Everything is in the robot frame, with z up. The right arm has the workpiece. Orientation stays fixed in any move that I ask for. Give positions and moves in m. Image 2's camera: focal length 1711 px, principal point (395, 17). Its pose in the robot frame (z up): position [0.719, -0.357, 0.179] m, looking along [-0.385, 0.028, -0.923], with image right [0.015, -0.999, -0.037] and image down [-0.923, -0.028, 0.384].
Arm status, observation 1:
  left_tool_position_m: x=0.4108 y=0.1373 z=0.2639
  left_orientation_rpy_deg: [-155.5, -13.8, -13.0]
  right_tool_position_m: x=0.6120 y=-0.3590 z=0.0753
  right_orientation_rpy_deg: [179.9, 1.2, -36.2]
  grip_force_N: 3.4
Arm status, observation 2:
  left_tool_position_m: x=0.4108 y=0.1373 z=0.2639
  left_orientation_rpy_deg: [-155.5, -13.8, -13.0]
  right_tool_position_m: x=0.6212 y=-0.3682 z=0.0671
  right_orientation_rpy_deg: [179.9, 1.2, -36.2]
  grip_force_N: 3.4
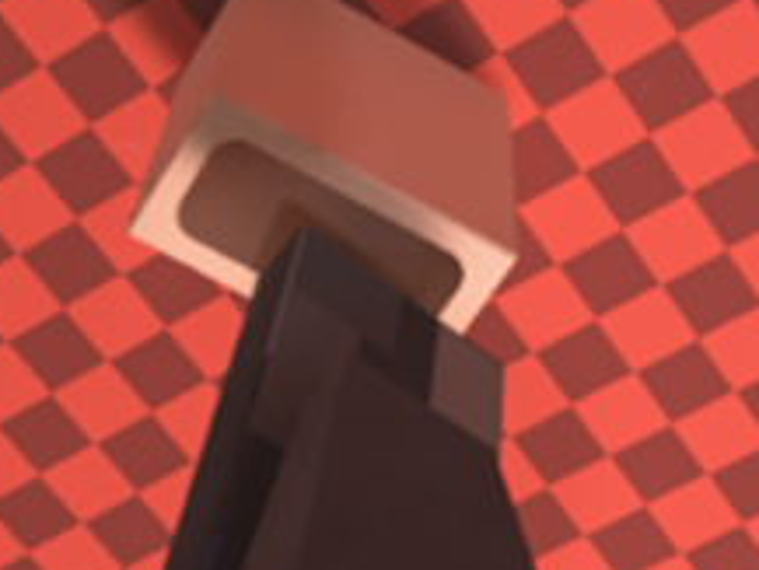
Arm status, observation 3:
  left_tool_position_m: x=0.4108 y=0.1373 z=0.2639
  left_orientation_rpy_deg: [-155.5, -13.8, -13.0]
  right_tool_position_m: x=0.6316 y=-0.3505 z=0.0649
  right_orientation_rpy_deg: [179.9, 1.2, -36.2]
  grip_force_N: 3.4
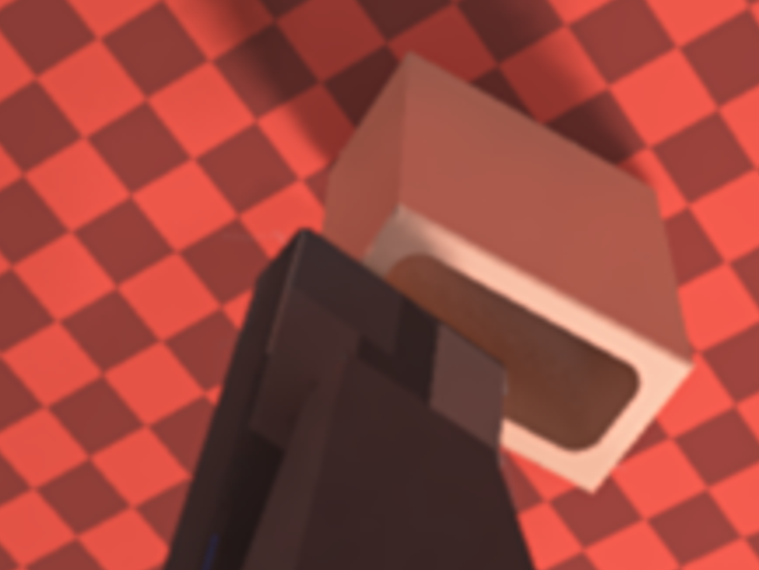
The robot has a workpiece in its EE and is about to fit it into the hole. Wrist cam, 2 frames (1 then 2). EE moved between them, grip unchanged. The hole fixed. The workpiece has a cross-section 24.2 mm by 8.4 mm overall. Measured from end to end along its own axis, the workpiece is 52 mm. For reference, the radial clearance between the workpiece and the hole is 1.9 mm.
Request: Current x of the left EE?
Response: 0.4108
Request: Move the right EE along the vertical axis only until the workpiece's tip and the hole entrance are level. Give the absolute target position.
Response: x=0.6316 y=-0.3505 z=0.0596
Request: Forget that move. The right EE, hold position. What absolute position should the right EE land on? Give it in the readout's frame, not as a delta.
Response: x=0.6316 y=-0.3505 z=0.0649
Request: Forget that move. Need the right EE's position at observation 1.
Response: x=0.6120 y=-0.3590 z=0.0753
